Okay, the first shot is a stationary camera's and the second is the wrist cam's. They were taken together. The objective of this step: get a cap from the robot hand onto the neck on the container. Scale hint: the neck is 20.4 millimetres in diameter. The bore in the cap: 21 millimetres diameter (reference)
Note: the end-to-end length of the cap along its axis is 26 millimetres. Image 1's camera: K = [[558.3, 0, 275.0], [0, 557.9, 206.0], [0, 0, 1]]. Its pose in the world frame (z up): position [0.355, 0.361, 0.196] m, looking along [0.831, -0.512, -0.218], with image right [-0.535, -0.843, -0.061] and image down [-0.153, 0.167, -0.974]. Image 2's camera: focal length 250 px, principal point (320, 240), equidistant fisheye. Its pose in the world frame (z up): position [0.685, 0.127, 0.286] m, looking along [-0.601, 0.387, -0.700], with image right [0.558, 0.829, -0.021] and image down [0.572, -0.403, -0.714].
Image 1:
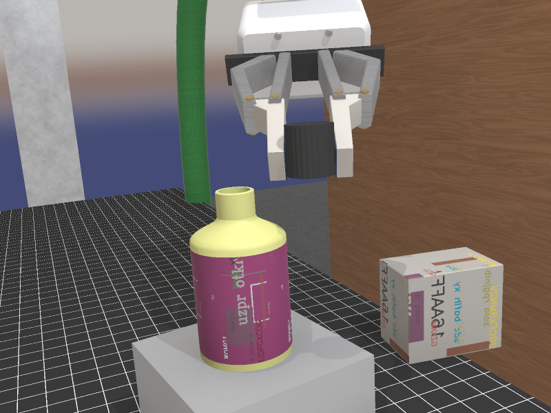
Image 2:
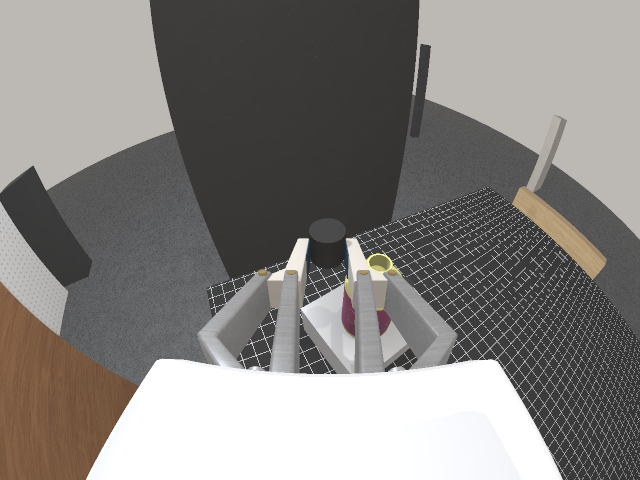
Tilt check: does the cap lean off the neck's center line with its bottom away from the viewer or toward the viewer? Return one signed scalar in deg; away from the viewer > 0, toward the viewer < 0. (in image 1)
0
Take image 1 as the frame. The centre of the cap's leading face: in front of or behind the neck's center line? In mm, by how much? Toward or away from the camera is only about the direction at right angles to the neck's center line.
4 mm in front
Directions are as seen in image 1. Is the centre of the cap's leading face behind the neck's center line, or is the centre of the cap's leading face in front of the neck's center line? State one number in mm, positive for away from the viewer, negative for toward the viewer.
-4
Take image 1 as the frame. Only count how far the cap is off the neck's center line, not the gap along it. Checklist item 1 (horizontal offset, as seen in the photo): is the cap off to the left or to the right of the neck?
Right
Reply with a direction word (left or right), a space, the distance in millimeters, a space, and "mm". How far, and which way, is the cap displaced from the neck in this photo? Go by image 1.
right 40 mm
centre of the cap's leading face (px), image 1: (311, 174)
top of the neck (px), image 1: (234, 190)
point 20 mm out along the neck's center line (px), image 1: (231, 151)
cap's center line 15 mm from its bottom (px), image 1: (309, 145)
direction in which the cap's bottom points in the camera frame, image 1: [0.06, 0.97, 0.22]
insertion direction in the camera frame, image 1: [0.06, 0.97, 0.22]
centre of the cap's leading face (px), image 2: (327, 256)
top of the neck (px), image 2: (379, 263)
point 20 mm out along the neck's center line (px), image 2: (384, 244)
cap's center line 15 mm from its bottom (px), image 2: (327, 241)
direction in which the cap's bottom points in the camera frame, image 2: [0.02, 0.71, 0.70]
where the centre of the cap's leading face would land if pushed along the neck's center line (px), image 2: (327, 261)
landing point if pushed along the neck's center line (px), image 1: (311, 186)
